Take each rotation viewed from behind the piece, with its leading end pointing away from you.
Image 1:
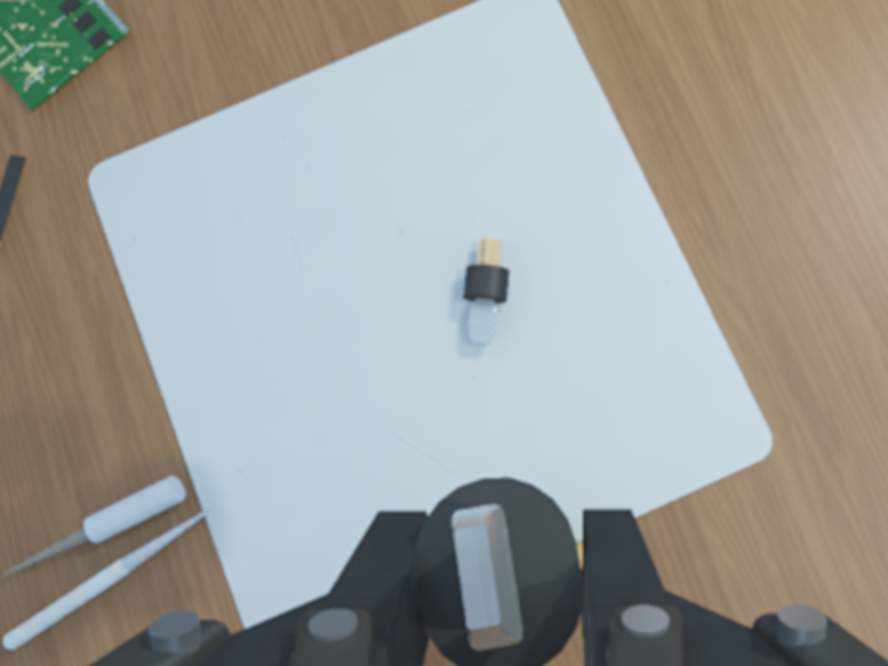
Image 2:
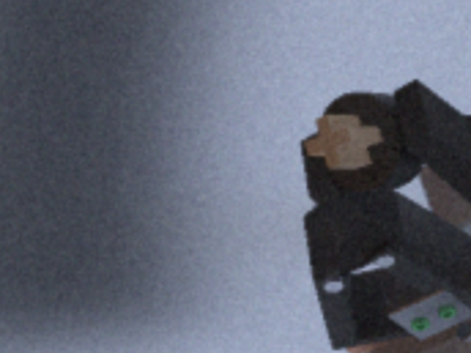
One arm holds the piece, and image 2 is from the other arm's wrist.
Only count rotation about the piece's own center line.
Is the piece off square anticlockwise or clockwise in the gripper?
Anticlockwise
